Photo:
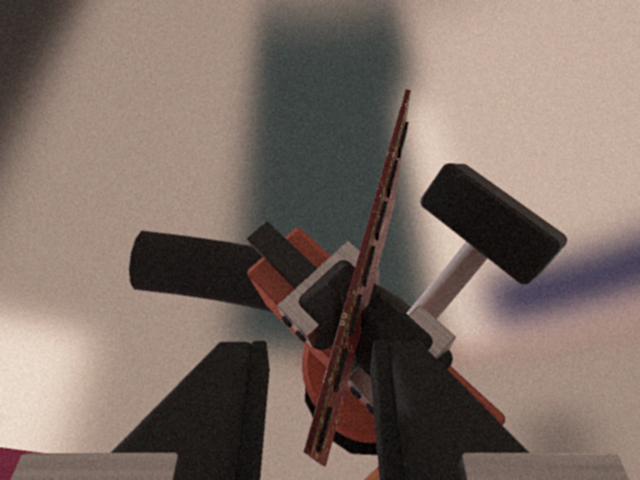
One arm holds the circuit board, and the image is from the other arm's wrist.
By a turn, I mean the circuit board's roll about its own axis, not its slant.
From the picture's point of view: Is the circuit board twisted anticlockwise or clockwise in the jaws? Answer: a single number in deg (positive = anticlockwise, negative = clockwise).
+30.3
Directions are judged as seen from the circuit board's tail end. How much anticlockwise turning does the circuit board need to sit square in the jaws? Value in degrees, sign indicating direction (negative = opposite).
+30.3
